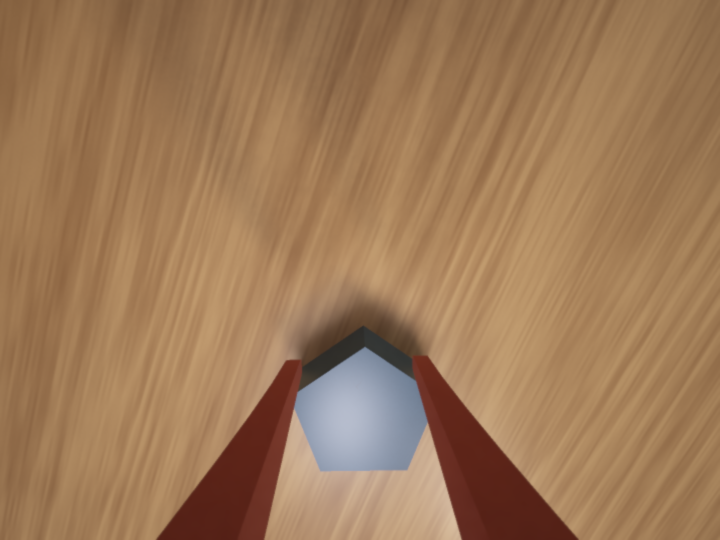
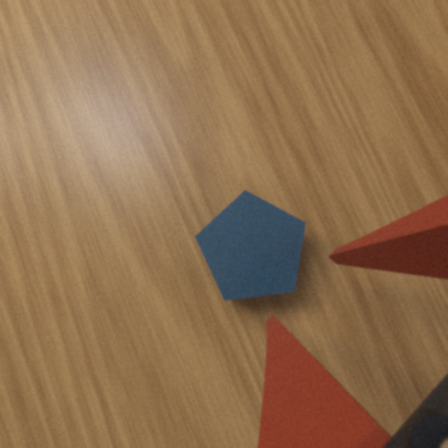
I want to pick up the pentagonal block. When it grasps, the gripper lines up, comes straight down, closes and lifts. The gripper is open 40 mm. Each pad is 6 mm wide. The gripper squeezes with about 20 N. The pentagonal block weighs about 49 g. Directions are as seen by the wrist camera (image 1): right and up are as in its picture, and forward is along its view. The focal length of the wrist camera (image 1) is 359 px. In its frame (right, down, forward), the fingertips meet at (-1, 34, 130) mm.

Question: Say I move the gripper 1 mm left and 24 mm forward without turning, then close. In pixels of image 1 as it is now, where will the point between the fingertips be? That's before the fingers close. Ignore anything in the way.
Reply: (355, 347)

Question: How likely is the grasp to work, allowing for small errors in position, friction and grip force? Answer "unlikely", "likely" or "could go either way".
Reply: unlikely
